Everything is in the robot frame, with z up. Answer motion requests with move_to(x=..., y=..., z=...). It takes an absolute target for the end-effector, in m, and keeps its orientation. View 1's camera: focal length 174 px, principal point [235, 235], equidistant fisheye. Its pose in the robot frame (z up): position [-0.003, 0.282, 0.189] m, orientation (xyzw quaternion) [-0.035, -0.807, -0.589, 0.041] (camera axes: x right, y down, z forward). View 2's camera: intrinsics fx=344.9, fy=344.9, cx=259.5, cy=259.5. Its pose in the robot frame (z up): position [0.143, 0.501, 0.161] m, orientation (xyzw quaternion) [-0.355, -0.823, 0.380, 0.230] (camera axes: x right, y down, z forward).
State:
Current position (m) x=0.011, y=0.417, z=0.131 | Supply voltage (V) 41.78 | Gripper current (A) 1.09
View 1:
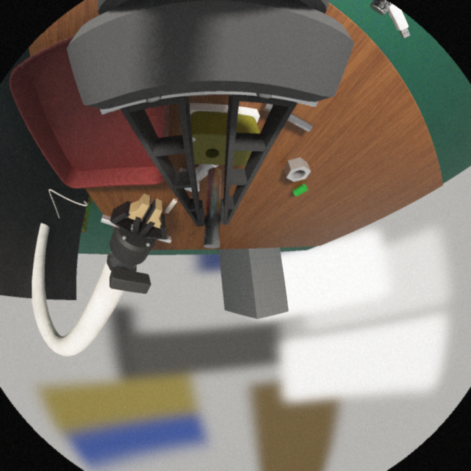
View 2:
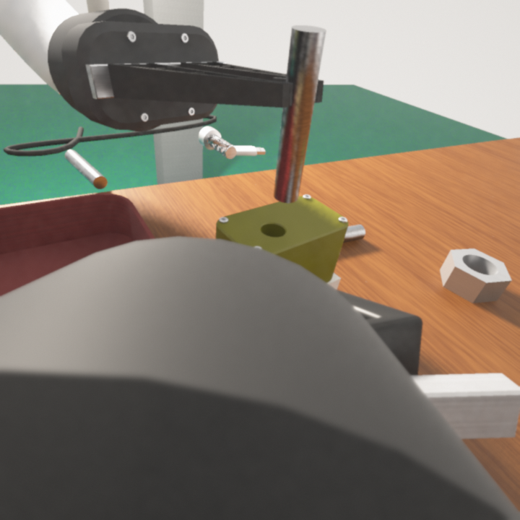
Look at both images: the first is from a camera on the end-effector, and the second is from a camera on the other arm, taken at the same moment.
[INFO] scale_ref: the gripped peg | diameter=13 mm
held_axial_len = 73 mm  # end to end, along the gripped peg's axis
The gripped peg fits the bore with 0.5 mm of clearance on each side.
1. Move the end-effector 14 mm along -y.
move_to(x=0.011, y=0.403, z=0.131)
